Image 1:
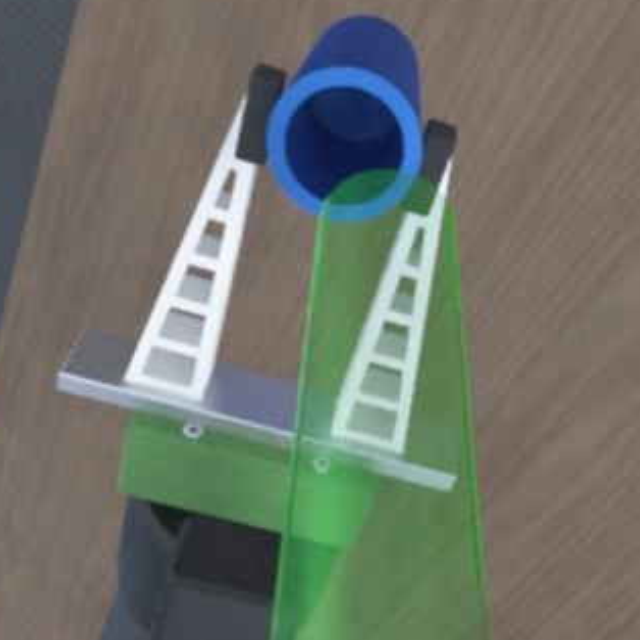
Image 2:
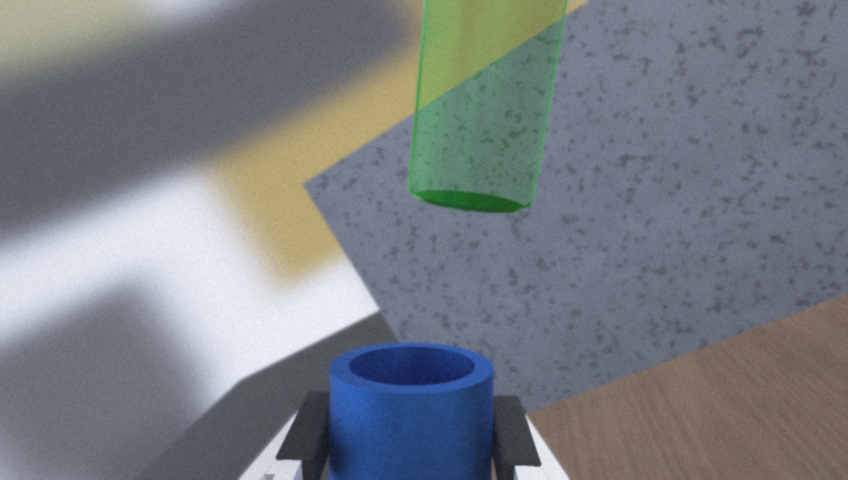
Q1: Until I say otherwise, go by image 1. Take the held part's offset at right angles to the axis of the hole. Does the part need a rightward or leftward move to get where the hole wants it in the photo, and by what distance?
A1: Leftward, 9.8 mm

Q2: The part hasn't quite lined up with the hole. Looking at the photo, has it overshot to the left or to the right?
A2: It has overshot to the right.

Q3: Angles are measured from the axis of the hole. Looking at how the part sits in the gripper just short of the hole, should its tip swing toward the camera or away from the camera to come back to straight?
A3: Its tip should swing 15° away from the camera.

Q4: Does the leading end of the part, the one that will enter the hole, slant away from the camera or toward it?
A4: toward

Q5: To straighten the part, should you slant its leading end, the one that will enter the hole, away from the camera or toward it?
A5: away

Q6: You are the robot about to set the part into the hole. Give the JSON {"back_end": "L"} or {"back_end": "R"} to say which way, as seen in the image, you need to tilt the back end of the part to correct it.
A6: {"back_end": "L"}

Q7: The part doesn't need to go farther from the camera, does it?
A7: No, it doesn't.
